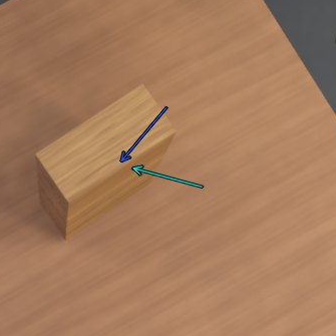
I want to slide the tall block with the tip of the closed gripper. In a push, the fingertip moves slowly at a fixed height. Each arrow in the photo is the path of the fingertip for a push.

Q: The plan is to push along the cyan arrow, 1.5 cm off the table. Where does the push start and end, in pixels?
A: From [202, 186] to [133, 168]

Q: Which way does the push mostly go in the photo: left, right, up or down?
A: left

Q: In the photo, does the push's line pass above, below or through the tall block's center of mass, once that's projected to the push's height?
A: Above it

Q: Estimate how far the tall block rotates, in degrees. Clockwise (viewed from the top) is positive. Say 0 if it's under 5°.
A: -15
